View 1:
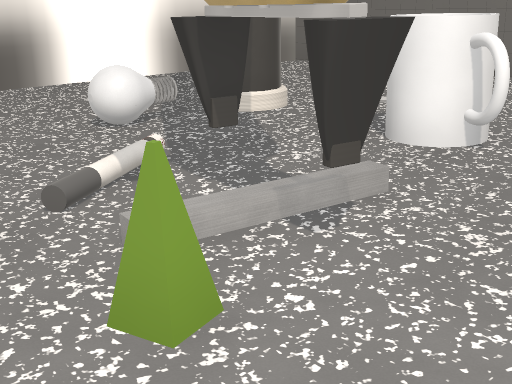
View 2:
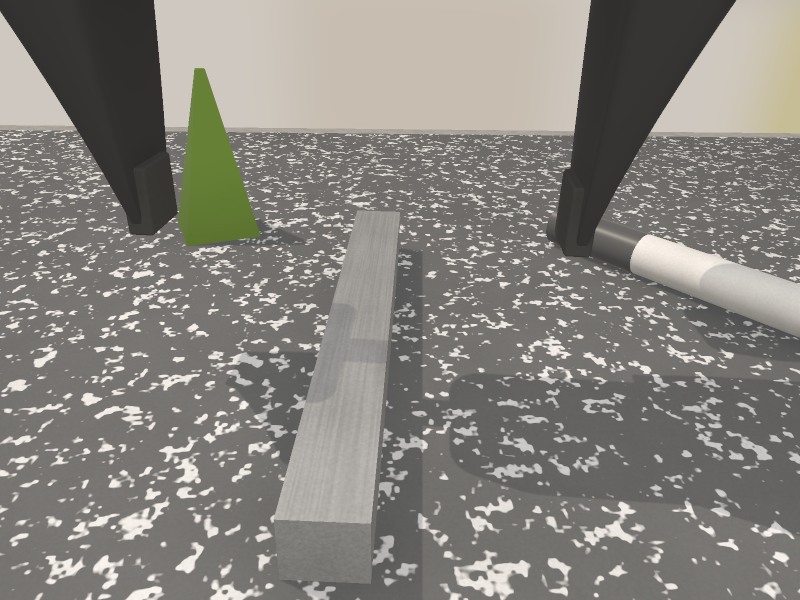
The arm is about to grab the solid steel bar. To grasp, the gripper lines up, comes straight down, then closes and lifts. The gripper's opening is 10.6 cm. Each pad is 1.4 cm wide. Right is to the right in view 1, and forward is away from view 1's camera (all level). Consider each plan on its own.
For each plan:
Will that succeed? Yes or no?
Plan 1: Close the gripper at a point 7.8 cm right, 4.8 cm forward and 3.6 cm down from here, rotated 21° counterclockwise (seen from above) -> No
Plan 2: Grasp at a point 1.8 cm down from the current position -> No
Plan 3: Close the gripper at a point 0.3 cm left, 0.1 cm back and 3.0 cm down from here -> Yes
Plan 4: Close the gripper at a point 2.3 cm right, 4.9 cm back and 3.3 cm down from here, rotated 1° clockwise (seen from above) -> No
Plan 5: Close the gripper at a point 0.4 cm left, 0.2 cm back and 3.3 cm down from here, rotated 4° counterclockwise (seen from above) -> Yes
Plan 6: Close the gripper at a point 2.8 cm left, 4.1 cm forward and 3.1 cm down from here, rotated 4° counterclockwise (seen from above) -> No
